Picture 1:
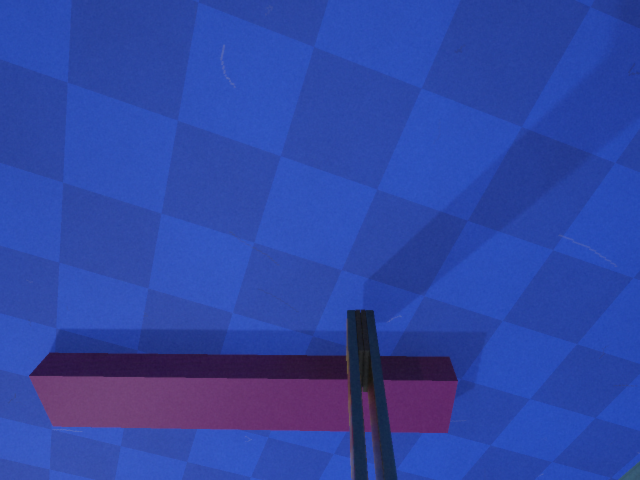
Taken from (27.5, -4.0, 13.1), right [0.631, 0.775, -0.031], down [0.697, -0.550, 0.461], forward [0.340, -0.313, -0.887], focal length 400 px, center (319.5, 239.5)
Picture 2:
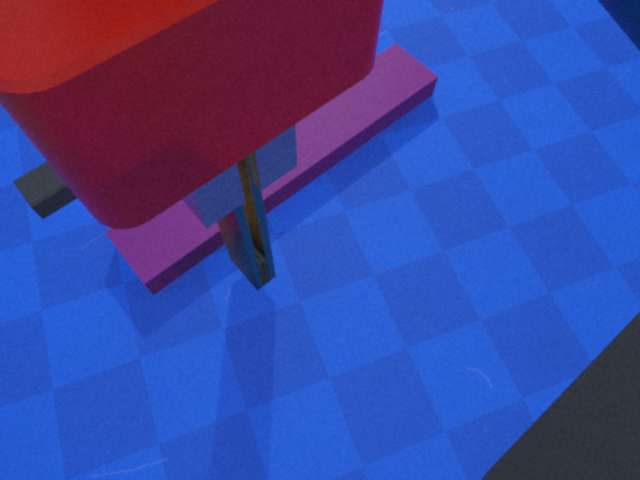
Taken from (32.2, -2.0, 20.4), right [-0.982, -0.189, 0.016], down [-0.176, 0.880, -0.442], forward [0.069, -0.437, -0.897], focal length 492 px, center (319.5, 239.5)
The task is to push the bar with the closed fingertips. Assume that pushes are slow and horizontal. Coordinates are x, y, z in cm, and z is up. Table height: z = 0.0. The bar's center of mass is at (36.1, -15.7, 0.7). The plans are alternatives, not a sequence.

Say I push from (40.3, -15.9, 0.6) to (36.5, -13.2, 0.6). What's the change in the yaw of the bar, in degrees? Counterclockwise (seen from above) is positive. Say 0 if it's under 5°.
23

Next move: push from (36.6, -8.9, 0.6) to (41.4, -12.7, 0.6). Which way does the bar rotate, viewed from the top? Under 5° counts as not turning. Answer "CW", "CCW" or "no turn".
CW

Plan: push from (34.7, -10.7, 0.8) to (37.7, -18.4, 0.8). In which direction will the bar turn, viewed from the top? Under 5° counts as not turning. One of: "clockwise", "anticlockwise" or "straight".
clockwise

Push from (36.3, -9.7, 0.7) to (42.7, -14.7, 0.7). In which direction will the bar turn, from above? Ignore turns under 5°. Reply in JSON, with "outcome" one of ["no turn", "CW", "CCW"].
{"outcome": "CW"}

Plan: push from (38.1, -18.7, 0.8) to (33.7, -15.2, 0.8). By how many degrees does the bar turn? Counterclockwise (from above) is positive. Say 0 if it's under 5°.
-27

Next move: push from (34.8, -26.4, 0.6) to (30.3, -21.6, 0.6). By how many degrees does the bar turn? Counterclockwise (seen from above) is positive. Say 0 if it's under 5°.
-16

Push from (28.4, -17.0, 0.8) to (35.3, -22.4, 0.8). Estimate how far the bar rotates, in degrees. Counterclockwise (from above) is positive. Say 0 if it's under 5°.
31

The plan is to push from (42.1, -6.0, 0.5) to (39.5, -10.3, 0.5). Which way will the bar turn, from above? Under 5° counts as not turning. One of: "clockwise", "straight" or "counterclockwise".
straight

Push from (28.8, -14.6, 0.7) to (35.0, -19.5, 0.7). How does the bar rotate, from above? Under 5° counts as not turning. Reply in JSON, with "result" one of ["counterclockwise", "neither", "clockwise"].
{"result": "counterclockwise"}

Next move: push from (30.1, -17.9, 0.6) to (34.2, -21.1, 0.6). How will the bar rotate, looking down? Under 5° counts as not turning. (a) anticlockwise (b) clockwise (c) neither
a

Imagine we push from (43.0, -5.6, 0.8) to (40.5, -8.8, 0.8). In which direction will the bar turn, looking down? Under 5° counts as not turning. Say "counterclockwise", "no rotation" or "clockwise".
no rotation

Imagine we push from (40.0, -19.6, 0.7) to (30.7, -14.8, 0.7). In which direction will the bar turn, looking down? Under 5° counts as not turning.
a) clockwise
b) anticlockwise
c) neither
a
